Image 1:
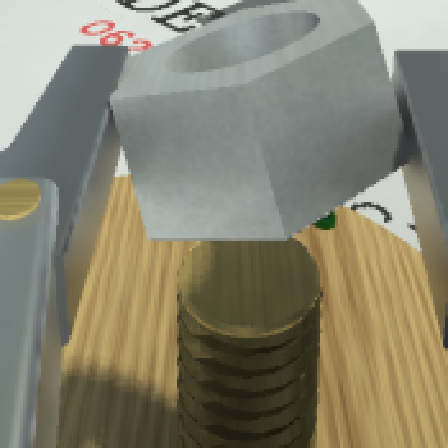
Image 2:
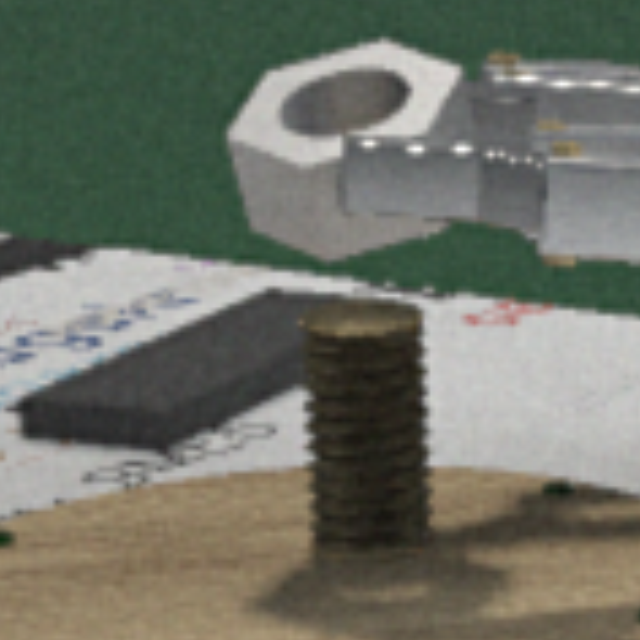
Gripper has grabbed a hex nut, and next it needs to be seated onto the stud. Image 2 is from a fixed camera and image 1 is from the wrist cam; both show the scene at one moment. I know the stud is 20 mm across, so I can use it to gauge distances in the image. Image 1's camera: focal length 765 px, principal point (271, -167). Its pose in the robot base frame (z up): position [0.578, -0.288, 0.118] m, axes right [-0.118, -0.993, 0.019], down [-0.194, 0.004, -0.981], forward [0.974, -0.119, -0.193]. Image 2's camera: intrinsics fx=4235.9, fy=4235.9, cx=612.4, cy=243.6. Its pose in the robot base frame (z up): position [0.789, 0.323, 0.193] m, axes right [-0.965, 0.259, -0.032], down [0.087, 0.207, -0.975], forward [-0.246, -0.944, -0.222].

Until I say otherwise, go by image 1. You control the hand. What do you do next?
Tilt the hex nut's tail end 17° to the right and 11° nearer to the camera, pivoting on its leading end. Shift the hex nut 3.5 mm to the left and 2.0 mm further from the camera. Then push it straight on.
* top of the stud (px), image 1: (249, 271)
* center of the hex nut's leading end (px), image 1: (278, 167)
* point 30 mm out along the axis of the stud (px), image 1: (252, 67)
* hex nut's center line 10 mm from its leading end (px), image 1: (257, 92)
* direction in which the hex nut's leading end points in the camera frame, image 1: [0.27, 0.96, 0.00]
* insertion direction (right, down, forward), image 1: [-0.02, 0.98, 0.19]
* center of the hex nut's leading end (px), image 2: (368, 197)
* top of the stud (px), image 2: (361, 312)
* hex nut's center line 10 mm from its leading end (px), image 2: (354, 141)
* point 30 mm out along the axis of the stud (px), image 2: (352, 120)
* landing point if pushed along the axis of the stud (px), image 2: (373, 306)
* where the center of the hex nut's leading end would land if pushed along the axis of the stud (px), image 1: (275, 283)

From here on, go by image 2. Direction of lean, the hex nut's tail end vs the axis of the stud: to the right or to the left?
left

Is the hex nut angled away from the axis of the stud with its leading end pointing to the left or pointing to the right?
right
